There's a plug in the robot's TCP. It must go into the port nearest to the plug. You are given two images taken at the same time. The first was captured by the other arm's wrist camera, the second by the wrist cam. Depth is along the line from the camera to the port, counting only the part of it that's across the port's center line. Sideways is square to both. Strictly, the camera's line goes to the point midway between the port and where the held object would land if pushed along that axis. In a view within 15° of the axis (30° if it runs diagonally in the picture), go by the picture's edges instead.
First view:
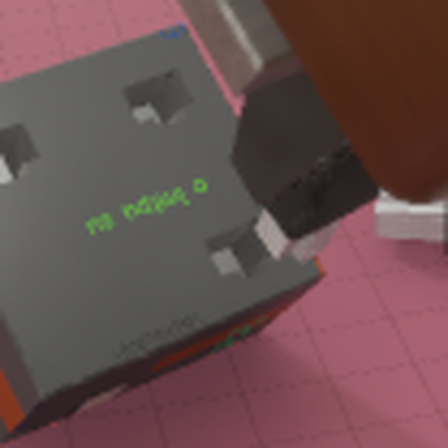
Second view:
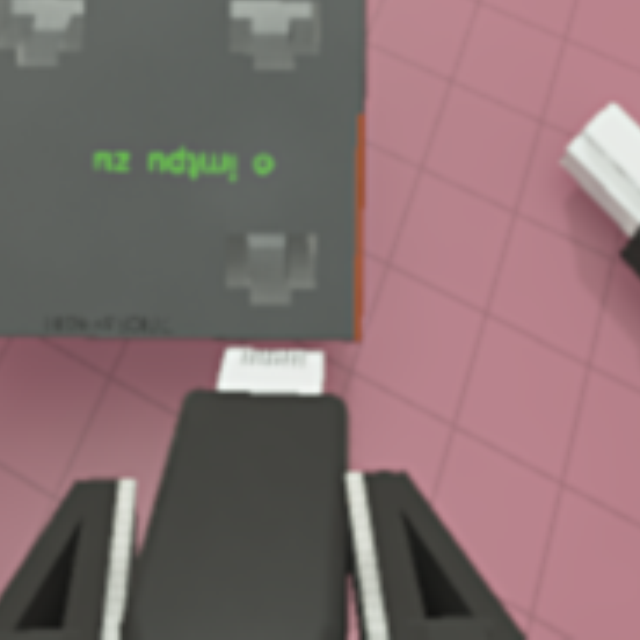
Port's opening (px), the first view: x=240, y=246
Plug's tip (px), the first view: x=293, y=230
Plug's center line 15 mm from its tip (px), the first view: x=315, y=191
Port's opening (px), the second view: x=270, y=261
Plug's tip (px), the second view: x=275, y=379
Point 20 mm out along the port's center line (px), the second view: x=277, y=348
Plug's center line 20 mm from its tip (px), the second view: x=261, y=474
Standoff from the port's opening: 18.4 mm
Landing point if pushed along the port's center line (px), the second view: x=269, y=295
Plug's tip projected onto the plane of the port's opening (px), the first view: x=252, y=268

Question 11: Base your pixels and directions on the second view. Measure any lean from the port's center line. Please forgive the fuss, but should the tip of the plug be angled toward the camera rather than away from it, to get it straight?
Yes

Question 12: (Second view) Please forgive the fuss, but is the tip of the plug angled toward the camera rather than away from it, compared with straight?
No

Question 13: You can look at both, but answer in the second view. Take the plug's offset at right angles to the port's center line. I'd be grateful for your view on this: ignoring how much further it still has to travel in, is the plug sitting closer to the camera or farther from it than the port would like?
farther

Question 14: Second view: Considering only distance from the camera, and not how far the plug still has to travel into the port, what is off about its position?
It is too far from the camera

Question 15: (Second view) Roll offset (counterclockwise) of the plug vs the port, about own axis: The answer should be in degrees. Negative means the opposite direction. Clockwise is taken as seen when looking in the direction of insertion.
2.4
